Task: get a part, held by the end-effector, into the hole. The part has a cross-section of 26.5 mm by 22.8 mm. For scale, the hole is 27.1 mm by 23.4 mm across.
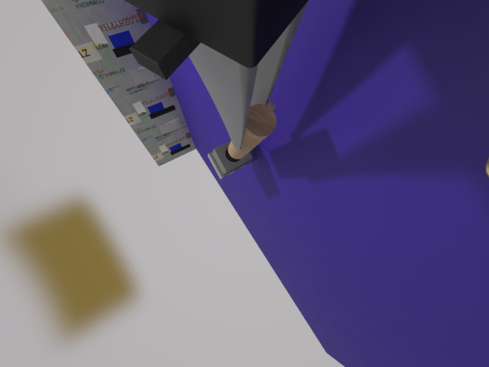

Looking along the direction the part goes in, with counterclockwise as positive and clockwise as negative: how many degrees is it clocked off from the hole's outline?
25.8°
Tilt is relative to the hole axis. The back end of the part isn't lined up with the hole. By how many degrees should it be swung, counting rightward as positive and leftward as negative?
+3.1°
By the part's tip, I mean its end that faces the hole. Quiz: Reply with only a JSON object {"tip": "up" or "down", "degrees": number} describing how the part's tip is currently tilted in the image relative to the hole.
{"tip": "up", "degrees": 2.0}
